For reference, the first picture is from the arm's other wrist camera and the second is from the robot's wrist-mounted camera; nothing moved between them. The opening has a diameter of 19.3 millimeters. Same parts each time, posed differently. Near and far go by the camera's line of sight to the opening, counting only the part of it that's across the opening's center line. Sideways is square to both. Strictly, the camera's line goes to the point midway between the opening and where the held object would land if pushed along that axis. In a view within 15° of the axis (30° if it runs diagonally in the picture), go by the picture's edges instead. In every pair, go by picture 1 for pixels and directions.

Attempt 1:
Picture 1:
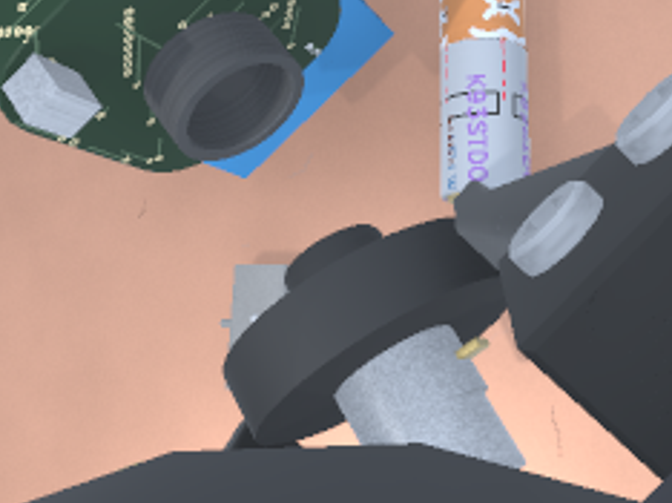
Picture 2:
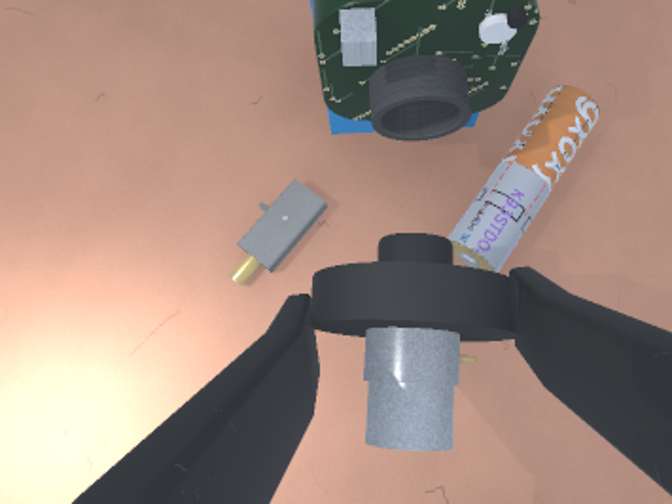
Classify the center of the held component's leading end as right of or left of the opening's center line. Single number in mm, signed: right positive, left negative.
-3.0

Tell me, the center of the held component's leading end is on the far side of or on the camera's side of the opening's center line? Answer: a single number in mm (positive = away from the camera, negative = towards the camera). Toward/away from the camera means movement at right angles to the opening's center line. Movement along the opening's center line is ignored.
3.1

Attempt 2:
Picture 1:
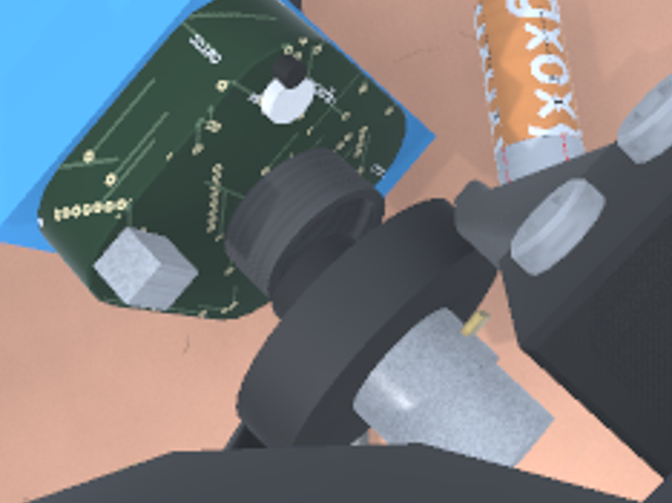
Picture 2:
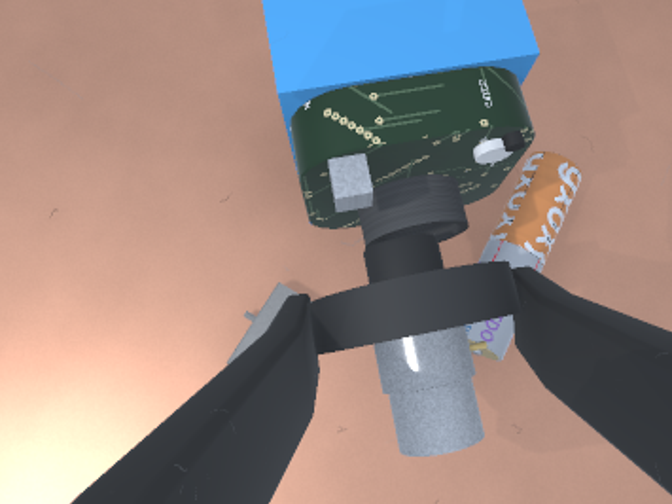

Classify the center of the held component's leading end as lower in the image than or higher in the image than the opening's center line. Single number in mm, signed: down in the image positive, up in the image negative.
4.4

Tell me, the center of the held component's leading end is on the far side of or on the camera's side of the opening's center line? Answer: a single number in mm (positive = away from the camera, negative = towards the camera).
0.0
